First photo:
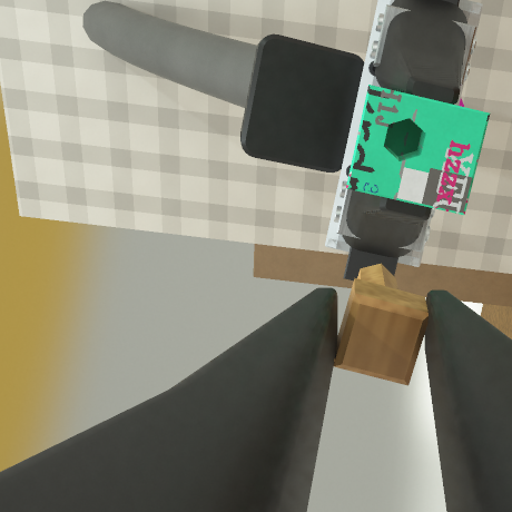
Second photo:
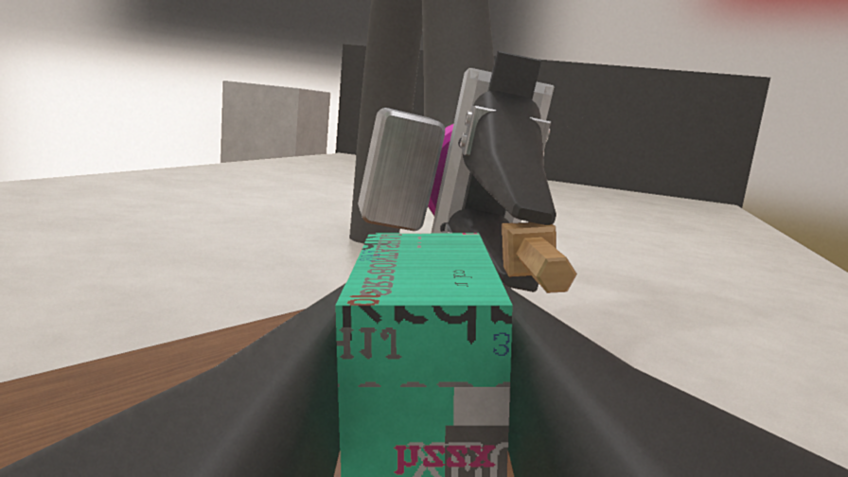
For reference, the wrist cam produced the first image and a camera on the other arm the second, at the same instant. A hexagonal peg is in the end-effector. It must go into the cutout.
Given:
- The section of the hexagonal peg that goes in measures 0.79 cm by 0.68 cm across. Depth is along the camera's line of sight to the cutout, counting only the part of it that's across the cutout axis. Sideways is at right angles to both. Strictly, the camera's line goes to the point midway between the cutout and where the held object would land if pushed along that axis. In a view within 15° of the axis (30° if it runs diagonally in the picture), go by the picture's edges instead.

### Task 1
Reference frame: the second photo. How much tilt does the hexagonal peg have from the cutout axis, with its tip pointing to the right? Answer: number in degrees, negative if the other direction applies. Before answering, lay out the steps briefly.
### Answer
Tip at x=557, y=275
30 mm back along its center line: x=527, y=246
If it were straight, that would be at x=529, y=242
The difference has a component of 3.5 px to the left
At about 4.23 px/mm, that's 3.5 / 4.23 = 0.8 mm
Its rear end leans asin(0.8 / 30) = 2° that way, so its tip points to the right
Answer: +2

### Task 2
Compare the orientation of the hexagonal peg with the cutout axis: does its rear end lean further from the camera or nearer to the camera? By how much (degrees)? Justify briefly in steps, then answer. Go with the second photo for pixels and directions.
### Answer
Tip at x=557, y=275
30 mm back along its center line: x=527, y=246
If it were straight, that would be at x=529, y=242
The difference has a component of 2.7 px further from the camera
At about 4.06 px/mm, that's 2.7 / 4.06 = 0.7 mm
Its rear end leans asin(0.7 / 30) = 1° that way, so its tip points nearer to the camera
Answer: 1 deg further

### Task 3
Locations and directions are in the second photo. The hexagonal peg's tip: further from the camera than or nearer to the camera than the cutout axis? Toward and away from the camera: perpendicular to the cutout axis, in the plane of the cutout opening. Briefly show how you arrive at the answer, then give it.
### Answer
Tip at x=557, y=275, cutout at x=415, y=279
Gap along the axis ≈ 3.9 mm
Pushed straight in, it lands at x=562, y=281
Its miss has a component of 54.7 px further from the camera
Scale that way ≈ 5.28 px/mm
Offset = 54.7 / 5.28 = 10.4 mm
Answer: Further

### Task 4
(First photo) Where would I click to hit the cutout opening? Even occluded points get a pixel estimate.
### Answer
x=404, y=139

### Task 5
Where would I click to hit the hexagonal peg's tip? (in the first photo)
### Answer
x=375, y=282

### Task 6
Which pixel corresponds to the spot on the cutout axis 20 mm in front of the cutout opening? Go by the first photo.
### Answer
x=409, y=147

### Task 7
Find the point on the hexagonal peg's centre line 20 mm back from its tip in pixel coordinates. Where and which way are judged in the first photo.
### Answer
x=378, y=314

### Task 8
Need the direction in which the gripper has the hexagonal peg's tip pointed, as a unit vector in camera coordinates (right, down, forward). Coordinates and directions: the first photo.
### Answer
[-0.06, -0.18, 0.98]

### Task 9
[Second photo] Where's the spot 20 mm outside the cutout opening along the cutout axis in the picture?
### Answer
x=416, y=254

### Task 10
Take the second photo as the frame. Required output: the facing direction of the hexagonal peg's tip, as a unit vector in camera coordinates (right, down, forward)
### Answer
[0.02, 0.17, -0.99]

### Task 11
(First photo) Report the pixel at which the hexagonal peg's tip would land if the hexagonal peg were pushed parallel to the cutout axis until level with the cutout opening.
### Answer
x=375, y=277
